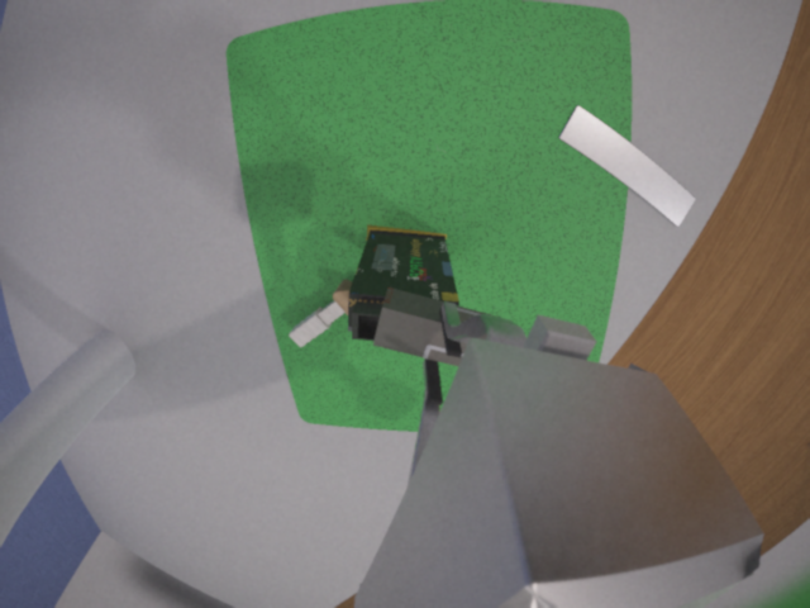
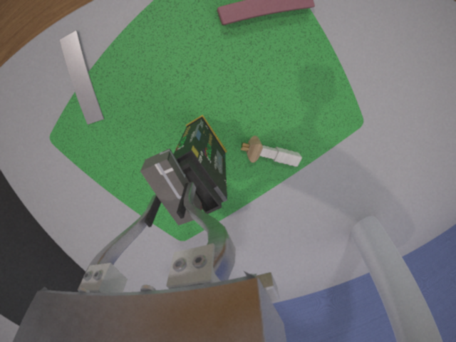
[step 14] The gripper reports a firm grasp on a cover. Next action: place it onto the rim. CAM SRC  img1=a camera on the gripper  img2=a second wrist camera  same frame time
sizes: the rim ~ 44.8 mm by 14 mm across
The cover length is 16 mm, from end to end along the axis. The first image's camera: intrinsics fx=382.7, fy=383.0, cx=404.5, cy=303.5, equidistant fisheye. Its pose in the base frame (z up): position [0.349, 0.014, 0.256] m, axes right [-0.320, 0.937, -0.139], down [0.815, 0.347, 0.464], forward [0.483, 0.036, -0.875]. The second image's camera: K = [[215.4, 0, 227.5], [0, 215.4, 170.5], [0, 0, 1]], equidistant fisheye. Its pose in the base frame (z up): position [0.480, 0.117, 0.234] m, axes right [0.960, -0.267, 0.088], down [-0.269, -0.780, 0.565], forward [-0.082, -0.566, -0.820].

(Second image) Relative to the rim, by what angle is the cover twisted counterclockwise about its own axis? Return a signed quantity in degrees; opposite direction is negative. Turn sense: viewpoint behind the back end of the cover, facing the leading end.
-9
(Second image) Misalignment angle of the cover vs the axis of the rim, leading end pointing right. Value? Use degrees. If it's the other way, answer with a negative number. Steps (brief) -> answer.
Leading end at (174, 182)
10 mm back along its center line: (173, 190)
If it were straight, that would be at (172, 190)
The difference has a component of 1.5 px right
At about 1.48 px/mm, that's 1.5 / 1.48 = 1.0 mm
Its back end leans asin(1.0 / 10) = 6° that way, so its leading end points left
=> -6
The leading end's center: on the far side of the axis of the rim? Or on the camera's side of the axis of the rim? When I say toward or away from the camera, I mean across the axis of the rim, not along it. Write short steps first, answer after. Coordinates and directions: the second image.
The second image: leading end at (174, 182), rim at (197, 191)
The first image: leading end at (439, 320), rim at (401, 330)
Let g be the gap along the axis, d the offset away from the second image's camera, and s the offset to the right in the second image
s ≈ -17.6 mm
In the second image it looks -3.2 mm out along the axis: 0.57 g + 0.82 d + 0.08 s = -3.2
In the first image it looks -5.4 mm out along the axis: 0.54 g - 0.64 d + 0.55 s = -5.4
Solving: g = 2.9 mm, d = -4.2 mm
=> camera's side
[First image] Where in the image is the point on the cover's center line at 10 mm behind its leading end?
(438, 333)
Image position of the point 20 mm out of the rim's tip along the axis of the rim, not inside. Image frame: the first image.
(400, 357)
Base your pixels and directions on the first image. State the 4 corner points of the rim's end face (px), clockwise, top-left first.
(352, 312), (453, 321), (448, 347), (351, 339)
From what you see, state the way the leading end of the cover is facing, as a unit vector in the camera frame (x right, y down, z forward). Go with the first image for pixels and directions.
[0.10, -0.53, 0.84]
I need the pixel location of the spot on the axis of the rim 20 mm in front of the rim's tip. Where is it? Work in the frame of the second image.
(195, 208)
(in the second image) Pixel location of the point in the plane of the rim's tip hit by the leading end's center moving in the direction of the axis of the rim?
(175, 180)
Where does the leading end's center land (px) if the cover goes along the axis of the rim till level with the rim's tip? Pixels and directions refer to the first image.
(439, 316)
